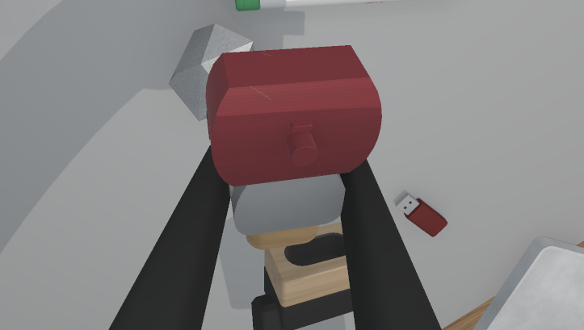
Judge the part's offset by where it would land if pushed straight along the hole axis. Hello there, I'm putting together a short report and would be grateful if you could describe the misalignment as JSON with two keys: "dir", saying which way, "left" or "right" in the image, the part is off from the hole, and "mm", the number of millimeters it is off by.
{"dir": "left", "mm": 11.4}

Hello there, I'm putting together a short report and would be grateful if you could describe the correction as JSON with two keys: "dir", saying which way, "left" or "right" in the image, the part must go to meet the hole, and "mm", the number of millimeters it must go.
{"dir": "right", "mm": 11.4}

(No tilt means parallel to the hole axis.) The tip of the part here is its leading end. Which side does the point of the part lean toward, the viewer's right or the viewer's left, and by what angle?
The viewer's left, 2.0°

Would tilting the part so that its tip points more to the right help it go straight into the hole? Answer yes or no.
yes

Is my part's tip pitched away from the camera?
Yes.

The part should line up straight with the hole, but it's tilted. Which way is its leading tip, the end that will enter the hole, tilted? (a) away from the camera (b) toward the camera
a

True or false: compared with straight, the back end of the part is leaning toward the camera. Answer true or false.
true

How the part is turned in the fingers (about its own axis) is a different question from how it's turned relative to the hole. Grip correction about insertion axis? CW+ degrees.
+13.7°

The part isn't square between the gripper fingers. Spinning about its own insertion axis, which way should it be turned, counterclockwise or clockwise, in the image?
clockwise

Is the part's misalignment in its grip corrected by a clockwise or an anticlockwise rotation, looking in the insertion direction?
Clockwise

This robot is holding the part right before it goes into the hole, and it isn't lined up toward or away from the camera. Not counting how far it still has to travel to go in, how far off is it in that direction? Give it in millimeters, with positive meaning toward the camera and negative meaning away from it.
+7.0 mm

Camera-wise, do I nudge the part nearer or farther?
farther

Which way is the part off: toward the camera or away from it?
Toward the camera, 7.0 mm.

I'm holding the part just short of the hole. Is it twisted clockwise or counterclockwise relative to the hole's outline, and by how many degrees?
Clockwise, 7.6 degrees.
